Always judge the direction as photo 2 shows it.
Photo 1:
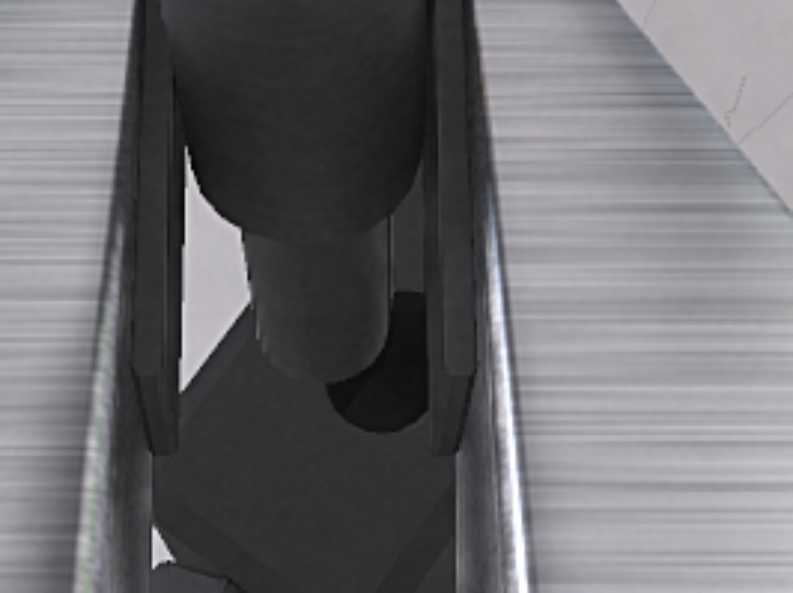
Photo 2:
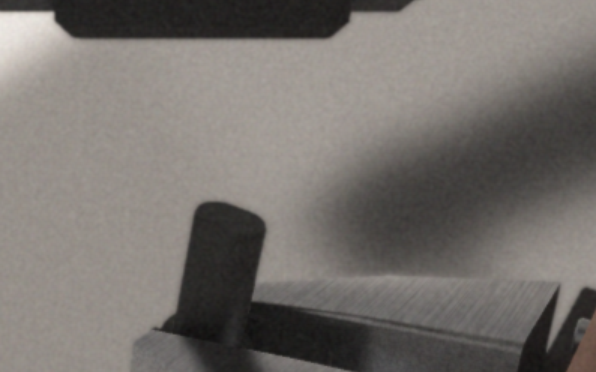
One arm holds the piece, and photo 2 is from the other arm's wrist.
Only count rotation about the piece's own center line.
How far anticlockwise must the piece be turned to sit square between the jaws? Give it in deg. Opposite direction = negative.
-8
